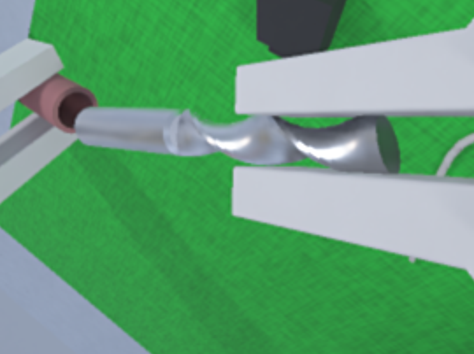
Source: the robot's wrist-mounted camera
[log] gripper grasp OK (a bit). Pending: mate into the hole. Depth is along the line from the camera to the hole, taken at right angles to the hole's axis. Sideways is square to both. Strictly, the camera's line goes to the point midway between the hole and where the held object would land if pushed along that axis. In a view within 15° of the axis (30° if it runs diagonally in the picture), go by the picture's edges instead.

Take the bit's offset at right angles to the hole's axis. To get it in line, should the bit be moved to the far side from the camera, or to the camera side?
To the far side from the camera, 3.2 mm.
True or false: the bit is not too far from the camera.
True
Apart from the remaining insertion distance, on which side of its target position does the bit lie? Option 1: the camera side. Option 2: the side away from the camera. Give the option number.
1
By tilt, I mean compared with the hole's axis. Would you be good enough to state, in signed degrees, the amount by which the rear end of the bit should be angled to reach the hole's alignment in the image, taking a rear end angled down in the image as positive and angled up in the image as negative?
+11.9°
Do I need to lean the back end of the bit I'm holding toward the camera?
No.
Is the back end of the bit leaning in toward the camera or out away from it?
toward
